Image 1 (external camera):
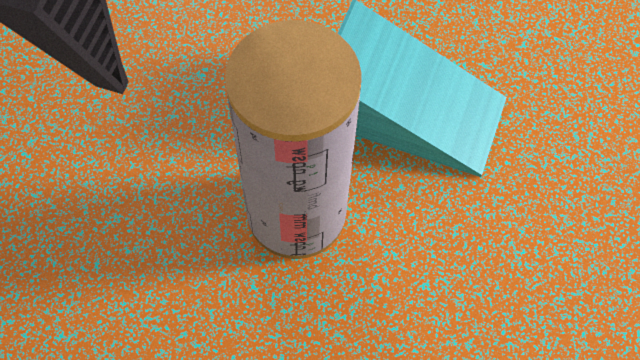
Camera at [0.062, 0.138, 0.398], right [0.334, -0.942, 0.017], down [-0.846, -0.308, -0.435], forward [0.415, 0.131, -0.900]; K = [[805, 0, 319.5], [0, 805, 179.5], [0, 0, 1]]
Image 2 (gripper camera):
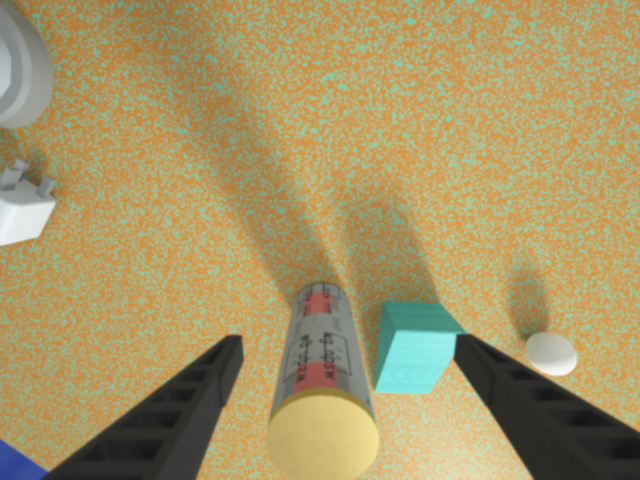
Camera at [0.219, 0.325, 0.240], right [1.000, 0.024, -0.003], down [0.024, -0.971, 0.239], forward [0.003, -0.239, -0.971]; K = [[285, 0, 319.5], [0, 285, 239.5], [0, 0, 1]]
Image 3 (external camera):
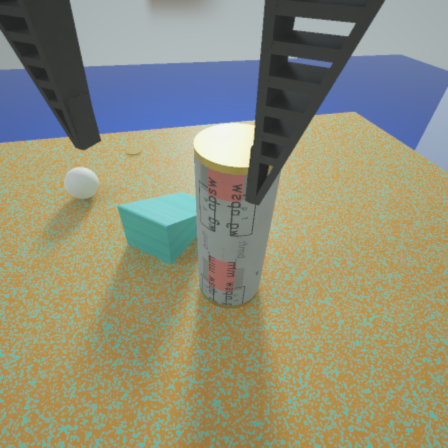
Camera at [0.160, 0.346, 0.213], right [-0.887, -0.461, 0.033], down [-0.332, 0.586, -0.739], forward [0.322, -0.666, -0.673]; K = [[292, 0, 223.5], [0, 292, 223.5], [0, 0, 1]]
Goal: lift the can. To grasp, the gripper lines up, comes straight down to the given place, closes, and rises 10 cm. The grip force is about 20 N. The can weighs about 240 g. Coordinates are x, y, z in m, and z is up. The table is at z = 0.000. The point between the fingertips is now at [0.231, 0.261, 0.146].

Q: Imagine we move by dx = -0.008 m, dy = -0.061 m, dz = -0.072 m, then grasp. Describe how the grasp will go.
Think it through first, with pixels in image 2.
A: Open fingertips: [263, 362] and [380, 361]
Their height above the table: 0.074 m
Way in: clear.
The fingers overlap it by 0.060 m from their tips.
Width at the pads: 0.052 m
Once gripped, the pads press on it head-on.
Weight: about 240 g
Center of mass: [321, 353], 0.001 m horizontally from the middle of where it's gripped
The pads can hold that.
Answer: It's held firmly, and lifts cleanly.
